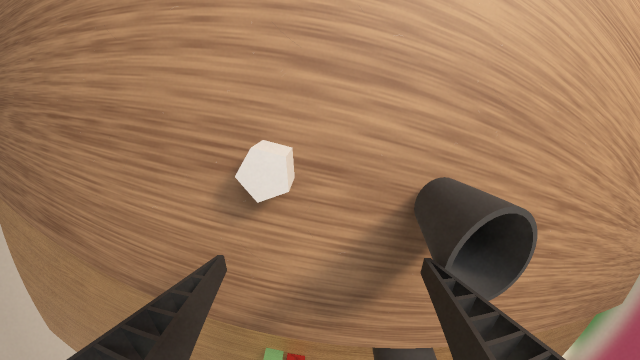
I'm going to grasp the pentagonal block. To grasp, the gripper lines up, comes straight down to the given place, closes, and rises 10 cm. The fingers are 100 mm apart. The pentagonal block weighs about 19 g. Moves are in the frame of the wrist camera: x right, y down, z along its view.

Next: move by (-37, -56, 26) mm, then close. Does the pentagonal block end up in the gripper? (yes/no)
yes
